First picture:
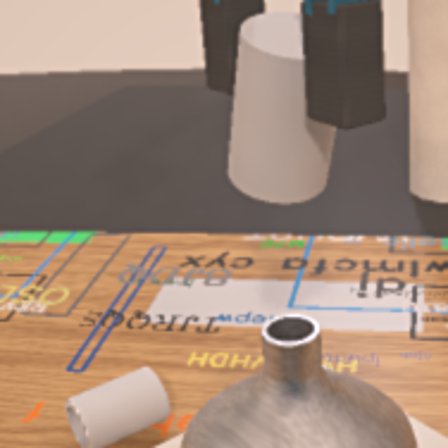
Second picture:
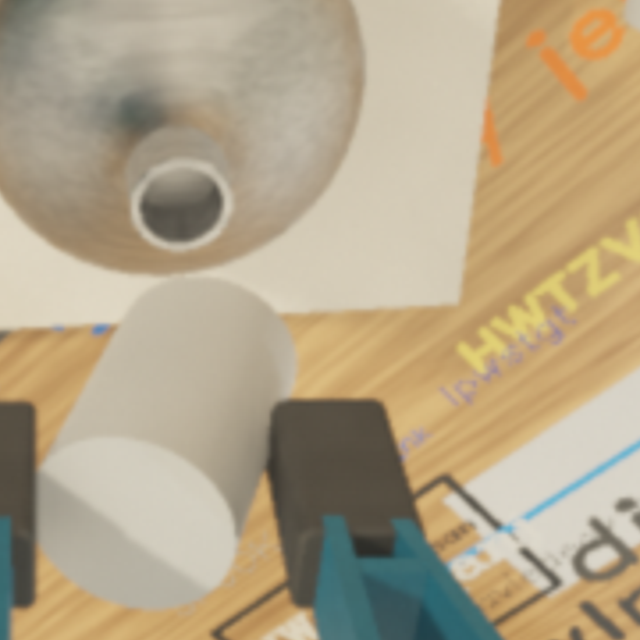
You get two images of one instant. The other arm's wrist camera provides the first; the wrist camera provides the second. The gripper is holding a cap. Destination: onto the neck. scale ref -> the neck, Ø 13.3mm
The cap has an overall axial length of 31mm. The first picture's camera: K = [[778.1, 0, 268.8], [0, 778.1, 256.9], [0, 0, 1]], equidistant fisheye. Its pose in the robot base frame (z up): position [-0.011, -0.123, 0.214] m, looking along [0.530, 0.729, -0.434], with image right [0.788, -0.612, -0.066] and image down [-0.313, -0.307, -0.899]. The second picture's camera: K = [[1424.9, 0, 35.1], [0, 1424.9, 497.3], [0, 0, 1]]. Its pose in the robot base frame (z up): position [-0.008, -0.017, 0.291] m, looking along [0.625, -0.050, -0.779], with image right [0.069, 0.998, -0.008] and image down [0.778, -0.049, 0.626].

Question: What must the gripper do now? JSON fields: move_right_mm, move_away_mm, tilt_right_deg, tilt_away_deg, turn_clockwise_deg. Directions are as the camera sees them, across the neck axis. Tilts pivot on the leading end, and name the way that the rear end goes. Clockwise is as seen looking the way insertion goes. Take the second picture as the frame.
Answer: {"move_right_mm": -0.2, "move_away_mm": 0.8, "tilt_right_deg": 18, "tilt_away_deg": 4, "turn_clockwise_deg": 0}
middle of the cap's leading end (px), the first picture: (277, 174)
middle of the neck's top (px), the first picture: (290, 329)
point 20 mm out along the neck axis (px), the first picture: (285, 247)
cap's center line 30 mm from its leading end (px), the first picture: (295, 38)
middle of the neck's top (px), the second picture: (181, 206)
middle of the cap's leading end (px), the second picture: (206, 356)
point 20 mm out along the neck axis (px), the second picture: (193, 285)
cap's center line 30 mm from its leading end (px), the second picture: (132, 520)
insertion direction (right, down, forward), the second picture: [0.01, -0.63, 0.78]
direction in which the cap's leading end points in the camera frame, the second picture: [0.32, -0.58, 0.75]
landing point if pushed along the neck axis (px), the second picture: (182, 200)
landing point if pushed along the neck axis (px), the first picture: (287, 330)
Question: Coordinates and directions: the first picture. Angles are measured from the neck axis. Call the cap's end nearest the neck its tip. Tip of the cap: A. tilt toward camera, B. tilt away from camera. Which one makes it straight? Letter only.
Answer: A
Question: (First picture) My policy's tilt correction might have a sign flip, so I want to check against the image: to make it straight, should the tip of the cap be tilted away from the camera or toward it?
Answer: The tip should be tilted toward the camera.
